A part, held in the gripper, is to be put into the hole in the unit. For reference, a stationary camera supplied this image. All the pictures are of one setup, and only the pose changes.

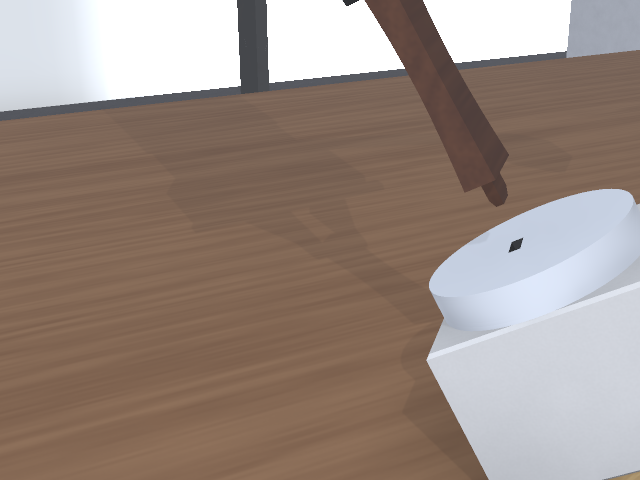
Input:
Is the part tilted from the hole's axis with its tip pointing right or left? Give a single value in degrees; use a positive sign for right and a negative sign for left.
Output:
+2
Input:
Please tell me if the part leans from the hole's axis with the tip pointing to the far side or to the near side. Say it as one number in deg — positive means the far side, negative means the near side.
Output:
+3
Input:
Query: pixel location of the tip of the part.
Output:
(502, 201)

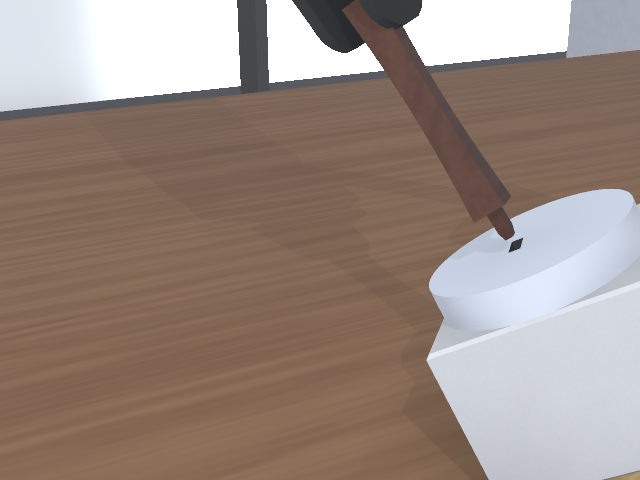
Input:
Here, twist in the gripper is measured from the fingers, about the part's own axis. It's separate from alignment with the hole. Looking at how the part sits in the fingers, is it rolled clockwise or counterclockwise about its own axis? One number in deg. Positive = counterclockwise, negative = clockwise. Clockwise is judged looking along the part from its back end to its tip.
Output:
+27
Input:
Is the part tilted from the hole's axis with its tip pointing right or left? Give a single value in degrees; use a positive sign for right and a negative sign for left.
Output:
+6
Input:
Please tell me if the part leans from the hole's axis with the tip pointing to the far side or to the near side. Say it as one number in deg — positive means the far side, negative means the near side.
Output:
-10
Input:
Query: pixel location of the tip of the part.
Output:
(510, 236)

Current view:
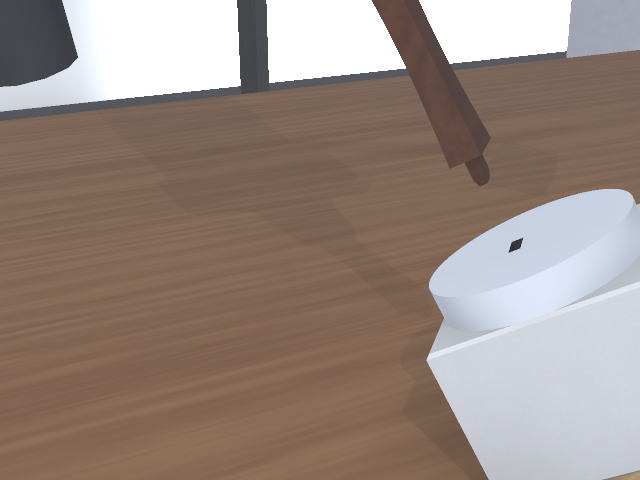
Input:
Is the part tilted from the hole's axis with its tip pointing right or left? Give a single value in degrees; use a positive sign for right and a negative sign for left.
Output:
0
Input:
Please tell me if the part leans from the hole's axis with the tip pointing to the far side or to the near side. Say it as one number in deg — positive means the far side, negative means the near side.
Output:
0
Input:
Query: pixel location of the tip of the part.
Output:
(484, 181)

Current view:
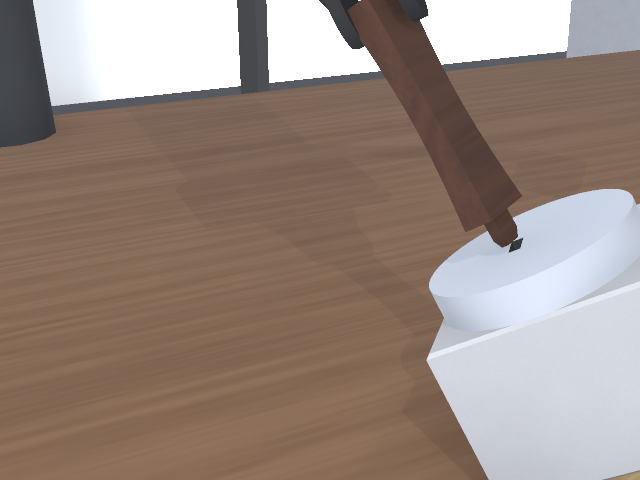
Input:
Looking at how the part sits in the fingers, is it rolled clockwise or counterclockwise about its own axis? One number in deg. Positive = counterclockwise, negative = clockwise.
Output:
-24
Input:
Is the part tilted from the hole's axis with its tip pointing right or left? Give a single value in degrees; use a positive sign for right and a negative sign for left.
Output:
+3
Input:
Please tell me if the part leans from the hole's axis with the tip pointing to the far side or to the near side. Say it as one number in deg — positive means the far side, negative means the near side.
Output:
-7
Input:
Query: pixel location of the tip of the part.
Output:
(510, 242)

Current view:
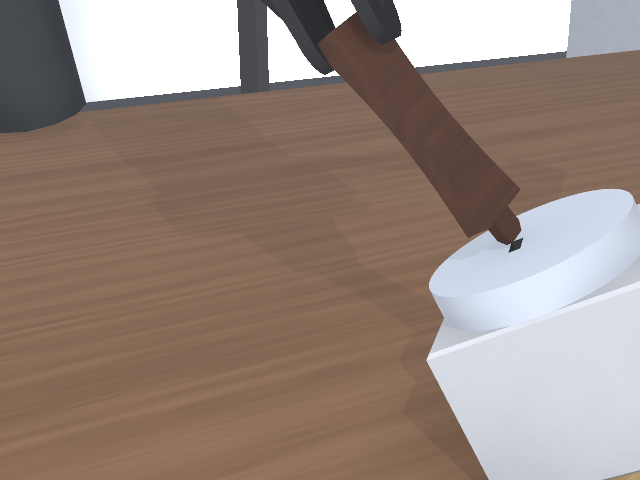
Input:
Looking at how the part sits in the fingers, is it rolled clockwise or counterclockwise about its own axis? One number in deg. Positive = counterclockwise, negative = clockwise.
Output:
-26
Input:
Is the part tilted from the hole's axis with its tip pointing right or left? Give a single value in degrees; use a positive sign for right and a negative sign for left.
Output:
+12
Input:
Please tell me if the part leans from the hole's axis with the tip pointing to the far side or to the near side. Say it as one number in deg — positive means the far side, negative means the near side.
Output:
0
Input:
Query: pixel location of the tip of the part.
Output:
(514, 237)

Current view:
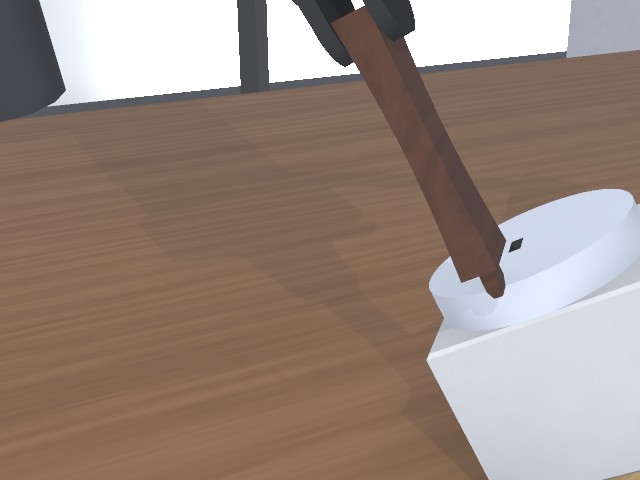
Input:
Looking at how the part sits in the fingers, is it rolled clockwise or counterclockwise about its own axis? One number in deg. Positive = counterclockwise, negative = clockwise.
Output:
0
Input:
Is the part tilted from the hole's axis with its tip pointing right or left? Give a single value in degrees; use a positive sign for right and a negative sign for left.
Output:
0
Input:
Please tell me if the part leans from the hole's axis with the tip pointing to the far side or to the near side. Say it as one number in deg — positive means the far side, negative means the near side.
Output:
+1
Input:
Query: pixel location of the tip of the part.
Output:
(500, 292)

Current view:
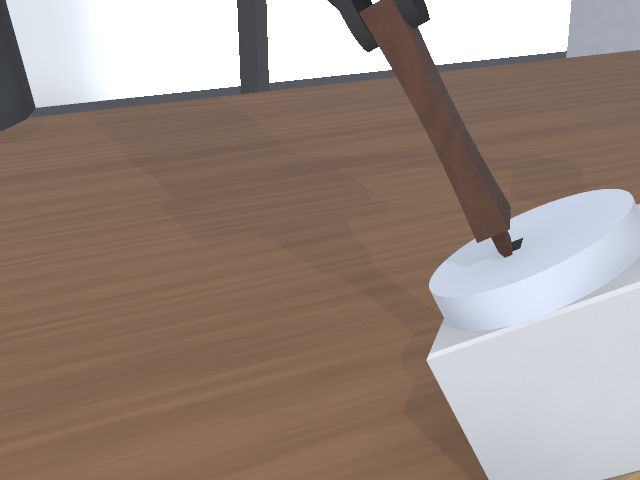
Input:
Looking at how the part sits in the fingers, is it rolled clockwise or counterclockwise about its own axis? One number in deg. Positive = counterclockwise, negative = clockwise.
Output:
0
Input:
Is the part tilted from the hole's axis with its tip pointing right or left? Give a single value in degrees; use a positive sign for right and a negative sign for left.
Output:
+1
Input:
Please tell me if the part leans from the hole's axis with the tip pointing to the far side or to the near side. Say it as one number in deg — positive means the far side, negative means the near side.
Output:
+2
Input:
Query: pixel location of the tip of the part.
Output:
(508, 252)

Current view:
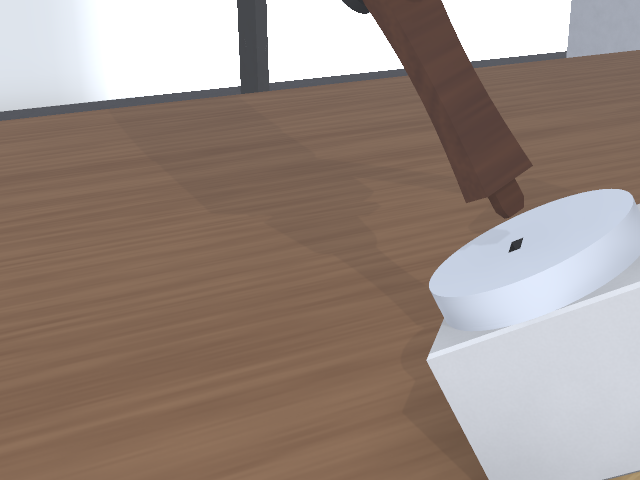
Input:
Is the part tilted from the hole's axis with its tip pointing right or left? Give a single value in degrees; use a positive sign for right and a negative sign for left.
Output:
+1
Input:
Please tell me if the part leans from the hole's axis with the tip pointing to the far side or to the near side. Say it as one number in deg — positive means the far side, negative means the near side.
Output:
-3
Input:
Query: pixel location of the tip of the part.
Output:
(514, 213)
